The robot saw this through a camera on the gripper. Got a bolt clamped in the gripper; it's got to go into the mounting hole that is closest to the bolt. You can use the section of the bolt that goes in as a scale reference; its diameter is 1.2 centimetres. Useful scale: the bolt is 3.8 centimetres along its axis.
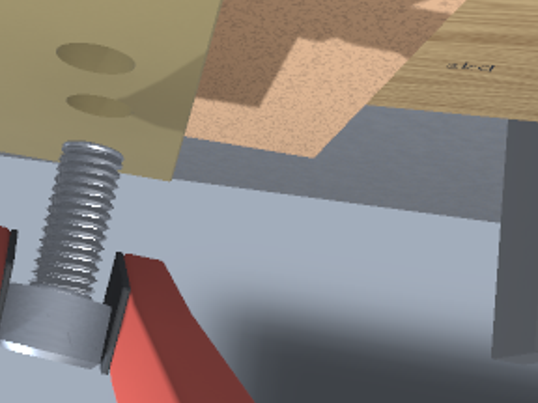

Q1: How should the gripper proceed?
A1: Move the bolt 0.5 mm left and 4.6 mm away from the camera. Then push it straight in.
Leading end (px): (93, 150)
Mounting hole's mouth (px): (99, 106)
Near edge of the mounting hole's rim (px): (101, 96)
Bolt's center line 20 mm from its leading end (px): (68, 256)
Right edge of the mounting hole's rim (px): (132, 112)
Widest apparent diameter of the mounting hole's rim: 68 px
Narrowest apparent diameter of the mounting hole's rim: 20 px
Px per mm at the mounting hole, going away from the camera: 1.5
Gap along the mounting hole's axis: 9.9 mm
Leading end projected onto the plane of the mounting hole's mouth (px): (103, 99)
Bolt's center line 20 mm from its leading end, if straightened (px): (72, 257)
